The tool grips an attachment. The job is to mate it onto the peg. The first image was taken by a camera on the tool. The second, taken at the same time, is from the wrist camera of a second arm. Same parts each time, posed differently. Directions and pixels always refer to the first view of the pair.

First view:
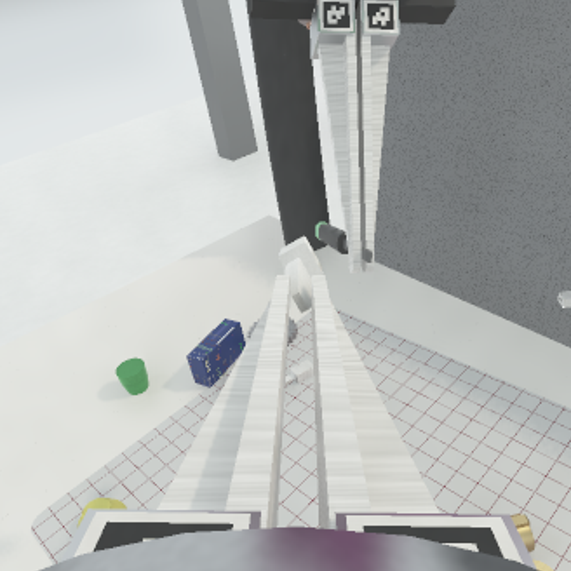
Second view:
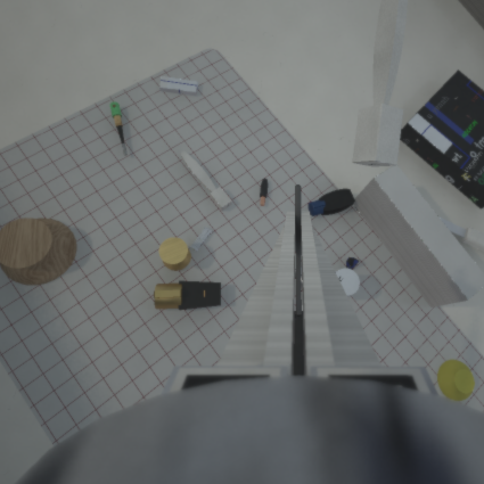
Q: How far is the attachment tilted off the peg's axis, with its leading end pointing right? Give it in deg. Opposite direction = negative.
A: 7
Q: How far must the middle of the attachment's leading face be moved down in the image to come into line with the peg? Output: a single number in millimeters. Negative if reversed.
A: 1

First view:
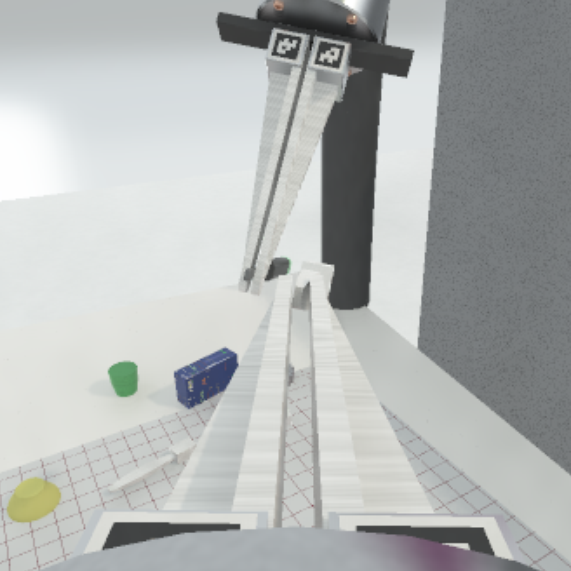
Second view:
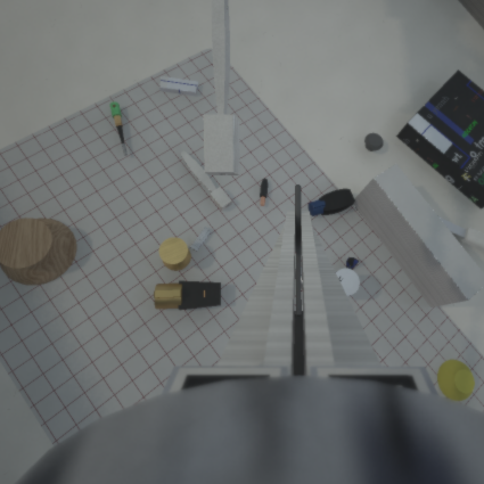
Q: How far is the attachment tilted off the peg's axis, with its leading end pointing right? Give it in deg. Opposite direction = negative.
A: 0
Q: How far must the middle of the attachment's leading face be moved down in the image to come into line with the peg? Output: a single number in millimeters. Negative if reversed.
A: -2

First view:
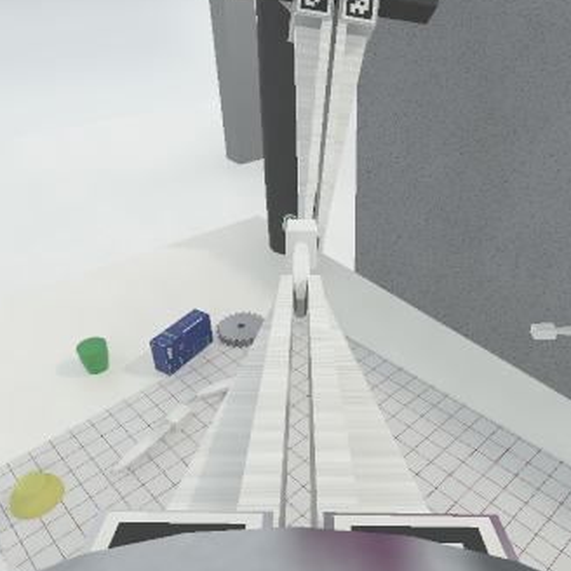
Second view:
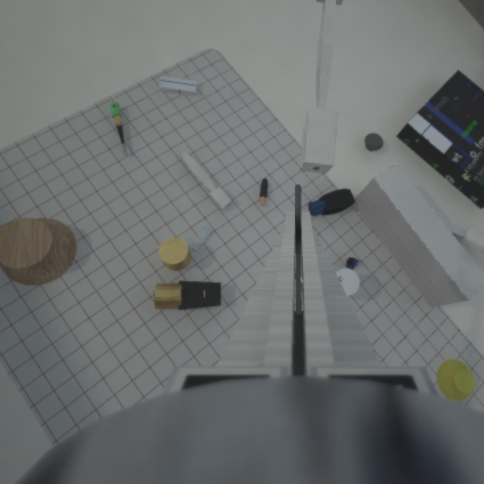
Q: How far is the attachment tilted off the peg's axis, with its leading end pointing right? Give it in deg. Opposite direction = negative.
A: 6
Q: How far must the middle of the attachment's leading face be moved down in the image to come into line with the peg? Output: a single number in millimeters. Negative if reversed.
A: 3
